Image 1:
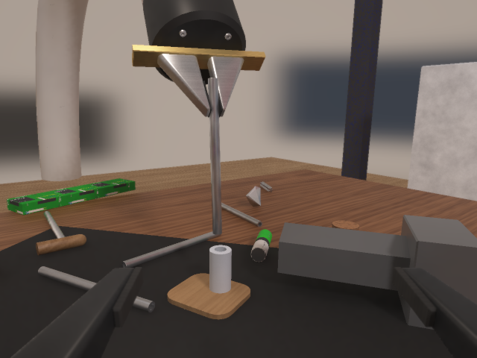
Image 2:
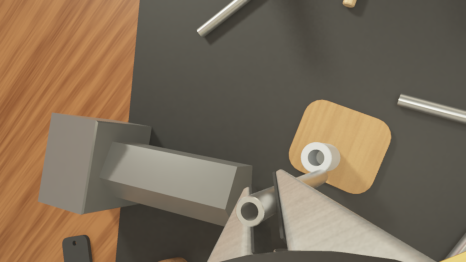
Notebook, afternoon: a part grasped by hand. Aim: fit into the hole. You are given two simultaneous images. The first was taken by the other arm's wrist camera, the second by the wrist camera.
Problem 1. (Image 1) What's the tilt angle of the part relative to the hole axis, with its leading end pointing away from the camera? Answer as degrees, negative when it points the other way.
-2
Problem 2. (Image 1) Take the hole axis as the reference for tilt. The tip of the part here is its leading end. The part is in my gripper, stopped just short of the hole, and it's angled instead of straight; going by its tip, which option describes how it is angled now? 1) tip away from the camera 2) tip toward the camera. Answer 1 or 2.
2
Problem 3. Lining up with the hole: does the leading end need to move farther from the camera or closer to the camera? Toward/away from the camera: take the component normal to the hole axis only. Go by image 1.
closer
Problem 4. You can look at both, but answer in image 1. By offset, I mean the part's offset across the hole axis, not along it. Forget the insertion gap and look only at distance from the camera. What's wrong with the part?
Too far from the camera.
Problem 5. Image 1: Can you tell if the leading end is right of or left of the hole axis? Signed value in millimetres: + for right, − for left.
-2.4
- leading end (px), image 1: (217, 233)
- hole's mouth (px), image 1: (220, 249)
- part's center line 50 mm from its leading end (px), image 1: (215, 167)
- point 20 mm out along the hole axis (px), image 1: (220, 223)
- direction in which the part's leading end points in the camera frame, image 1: [0.02, 0.99, 0.17]
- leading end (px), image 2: (320, 176)
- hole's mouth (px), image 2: (316, 157)
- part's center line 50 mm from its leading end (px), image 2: (301, 185)
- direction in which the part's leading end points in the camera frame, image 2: [0.35, 0.04, 0.93]
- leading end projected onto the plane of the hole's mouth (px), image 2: (323, 175)
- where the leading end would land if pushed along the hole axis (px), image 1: (217, 244)
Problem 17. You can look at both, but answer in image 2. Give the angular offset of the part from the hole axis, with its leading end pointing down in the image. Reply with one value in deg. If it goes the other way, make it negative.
-1
